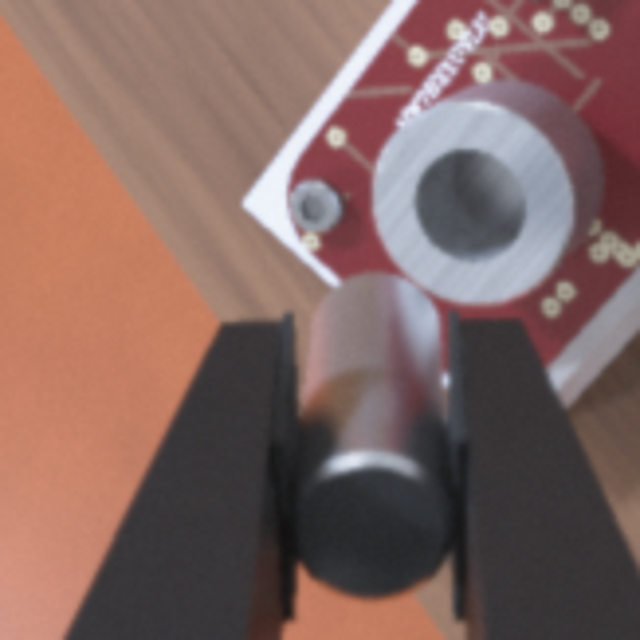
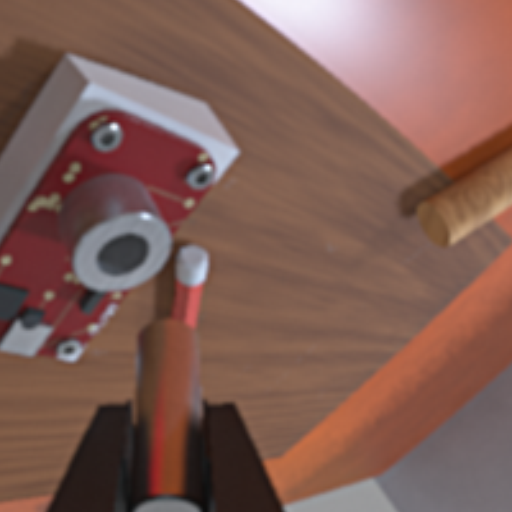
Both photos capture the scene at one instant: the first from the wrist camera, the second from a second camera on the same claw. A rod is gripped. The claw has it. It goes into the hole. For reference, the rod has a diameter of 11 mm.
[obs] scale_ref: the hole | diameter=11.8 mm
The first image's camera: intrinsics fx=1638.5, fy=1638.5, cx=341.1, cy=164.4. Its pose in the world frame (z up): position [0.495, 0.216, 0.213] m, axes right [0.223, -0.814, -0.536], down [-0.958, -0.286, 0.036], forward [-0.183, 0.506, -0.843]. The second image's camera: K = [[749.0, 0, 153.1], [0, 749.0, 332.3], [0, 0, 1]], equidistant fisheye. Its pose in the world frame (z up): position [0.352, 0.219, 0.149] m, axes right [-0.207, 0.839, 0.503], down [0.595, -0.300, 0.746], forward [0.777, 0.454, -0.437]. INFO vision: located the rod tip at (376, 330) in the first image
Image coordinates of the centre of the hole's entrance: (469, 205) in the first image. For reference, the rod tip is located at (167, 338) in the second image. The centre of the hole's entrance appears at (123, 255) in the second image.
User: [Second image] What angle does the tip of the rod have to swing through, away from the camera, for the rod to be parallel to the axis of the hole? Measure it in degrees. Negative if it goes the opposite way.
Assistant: -9
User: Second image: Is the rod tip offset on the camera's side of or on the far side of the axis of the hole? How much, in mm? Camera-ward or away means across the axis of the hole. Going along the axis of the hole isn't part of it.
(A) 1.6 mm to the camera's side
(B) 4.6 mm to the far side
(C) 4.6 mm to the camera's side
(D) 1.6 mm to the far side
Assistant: C
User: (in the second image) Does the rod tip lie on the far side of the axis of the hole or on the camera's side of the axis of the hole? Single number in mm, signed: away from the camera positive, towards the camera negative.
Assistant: -4.6
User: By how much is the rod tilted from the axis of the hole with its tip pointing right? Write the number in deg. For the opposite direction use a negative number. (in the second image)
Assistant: 18
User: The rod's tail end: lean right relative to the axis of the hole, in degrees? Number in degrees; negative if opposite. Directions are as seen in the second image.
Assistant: -18
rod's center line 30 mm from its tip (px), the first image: (372, 490)
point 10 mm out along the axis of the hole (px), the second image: (138, 288)
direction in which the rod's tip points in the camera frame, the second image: [0.01, -0.73, 0.68]
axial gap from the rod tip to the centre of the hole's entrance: 27.6 mm
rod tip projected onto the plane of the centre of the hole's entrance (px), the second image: (121, 238)
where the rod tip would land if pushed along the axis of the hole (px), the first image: (470, 250)
